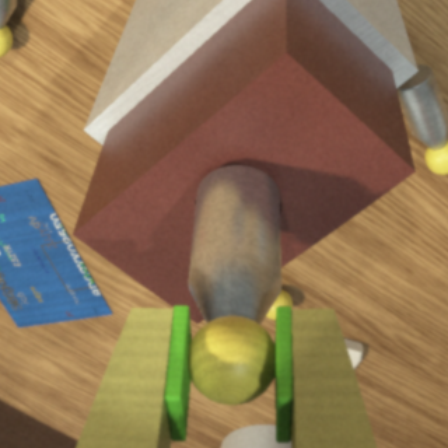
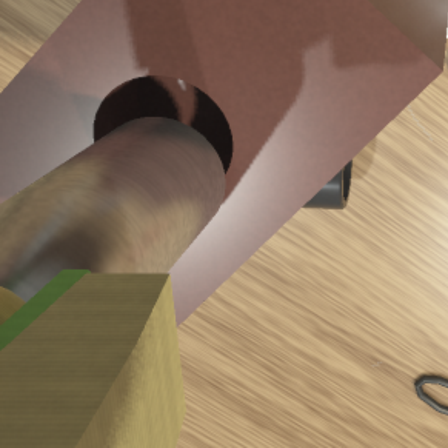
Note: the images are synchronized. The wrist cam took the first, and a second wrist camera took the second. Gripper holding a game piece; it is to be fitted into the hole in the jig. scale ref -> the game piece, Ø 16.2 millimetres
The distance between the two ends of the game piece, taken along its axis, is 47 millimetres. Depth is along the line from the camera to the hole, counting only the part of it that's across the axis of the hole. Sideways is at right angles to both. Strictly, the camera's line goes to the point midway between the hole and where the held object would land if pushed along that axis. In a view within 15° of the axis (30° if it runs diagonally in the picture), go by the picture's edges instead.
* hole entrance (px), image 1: (238, 207)
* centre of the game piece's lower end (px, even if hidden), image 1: (238, 195)
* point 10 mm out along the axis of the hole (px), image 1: (235, 240)
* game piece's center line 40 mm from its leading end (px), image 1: (232, 360)
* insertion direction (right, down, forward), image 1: [0.08, -0.46, 0.88]
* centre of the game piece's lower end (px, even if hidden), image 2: (162, 177)
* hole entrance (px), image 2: (163, 140)
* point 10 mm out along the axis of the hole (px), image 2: (130, 175)
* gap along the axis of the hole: 1.6 mm
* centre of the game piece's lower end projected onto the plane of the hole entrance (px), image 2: (166, 171)
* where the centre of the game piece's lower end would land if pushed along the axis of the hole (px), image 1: (238, 190)

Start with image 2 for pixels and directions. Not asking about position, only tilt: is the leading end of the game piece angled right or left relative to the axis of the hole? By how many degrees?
right, 4 deg

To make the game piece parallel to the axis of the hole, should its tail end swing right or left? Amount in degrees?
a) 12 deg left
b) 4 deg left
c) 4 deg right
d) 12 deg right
c

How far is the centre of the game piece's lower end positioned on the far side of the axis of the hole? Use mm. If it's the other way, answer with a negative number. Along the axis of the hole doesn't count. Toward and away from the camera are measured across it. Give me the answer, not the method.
3.2

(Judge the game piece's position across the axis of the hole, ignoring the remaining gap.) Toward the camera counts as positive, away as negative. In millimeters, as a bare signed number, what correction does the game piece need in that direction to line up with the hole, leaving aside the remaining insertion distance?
3.2

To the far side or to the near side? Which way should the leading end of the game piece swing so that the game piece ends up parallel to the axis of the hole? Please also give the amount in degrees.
near side, 2 deg

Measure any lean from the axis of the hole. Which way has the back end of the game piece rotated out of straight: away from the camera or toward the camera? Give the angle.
Toward the camera, 2°

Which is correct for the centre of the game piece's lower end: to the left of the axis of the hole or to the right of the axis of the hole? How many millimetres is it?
right, 2.9 mm

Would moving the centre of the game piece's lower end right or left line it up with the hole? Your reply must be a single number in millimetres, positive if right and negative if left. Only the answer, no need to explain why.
-2.9
